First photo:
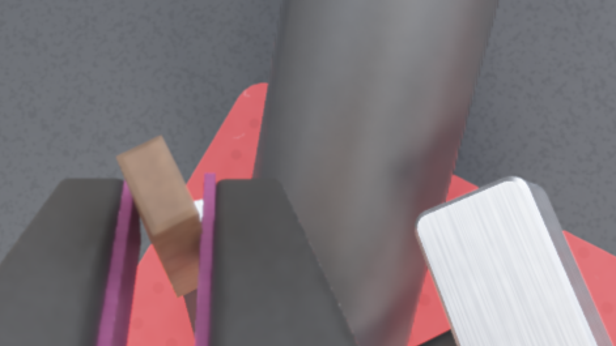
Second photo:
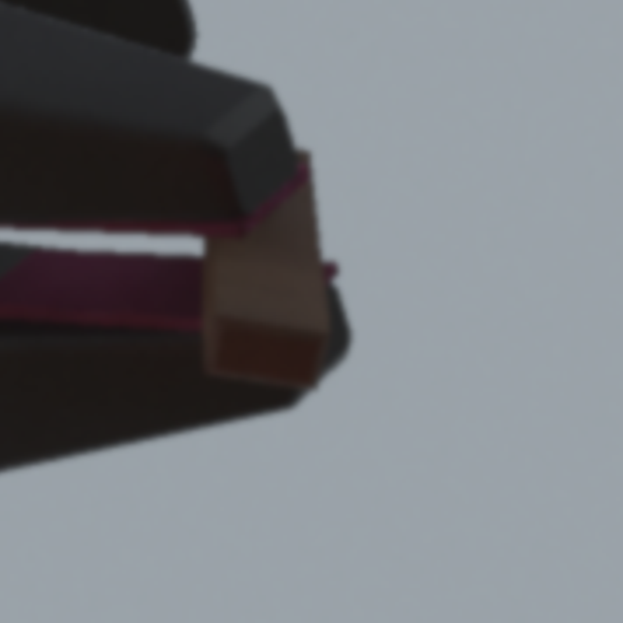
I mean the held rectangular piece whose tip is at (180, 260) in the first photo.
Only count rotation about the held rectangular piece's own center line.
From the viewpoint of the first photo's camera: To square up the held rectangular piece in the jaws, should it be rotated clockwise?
Yes
